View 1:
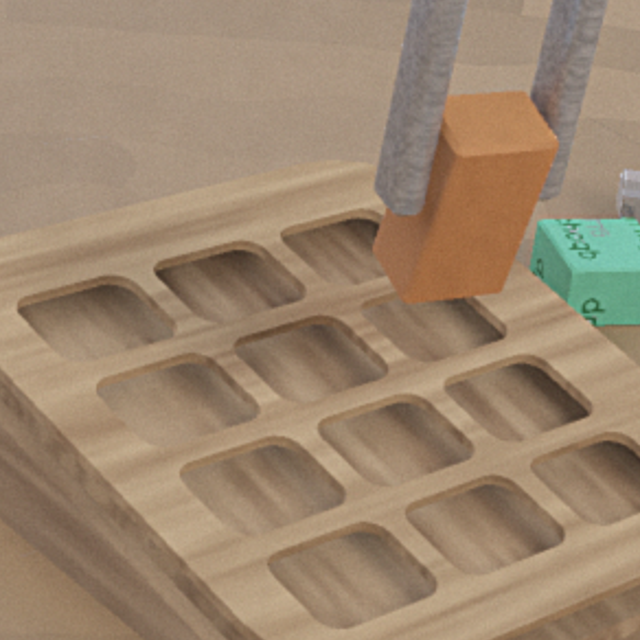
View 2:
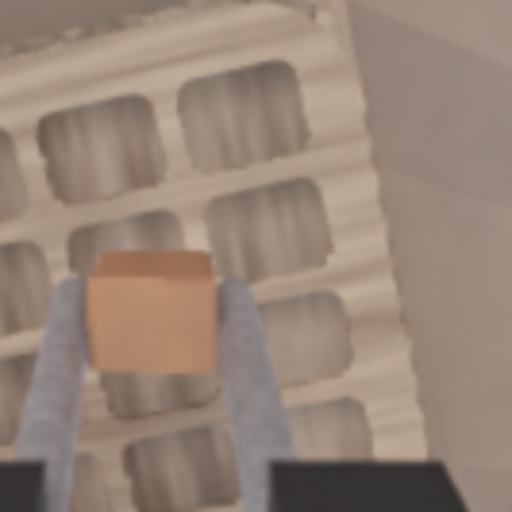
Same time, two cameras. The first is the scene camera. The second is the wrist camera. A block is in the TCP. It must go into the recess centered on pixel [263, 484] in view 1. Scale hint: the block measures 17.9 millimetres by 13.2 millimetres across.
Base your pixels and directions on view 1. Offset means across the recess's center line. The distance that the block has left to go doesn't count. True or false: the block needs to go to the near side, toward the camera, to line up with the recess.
True
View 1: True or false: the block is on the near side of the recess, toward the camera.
False
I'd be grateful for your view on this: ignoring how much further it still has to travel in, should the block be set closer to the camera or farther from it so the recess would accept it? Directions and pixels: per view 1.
closer
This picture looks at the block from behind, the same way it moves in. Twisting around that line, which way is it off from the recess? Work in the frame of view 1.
Clockwise.
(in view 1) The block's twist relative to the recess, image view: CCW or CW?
CW
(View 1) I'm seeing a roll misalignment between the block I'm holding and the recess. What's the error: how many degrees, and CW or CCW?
14° CW
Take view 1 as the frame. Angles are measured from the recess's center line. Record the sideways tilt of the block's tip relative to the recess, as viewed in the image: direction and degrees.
Left, 3°
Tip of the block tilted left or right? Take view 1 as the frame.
Left
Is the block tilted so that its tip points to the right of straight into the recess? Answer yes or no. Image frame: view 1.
no
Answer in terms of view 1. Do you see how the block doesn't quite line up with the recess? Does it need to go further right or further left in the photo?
It needs to go further left.
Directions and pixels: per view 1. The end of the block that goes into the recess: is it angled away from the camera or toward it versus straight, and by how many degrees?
Away from the camera, 6°
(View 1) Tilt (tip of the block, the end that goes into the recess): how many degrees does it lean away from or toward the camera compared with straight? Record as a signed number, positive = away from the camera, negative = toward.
6°
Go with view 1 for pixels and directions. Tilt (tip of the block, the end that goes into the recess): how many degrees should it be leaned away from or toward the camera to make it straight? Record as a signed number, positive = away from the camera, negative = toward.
-6°
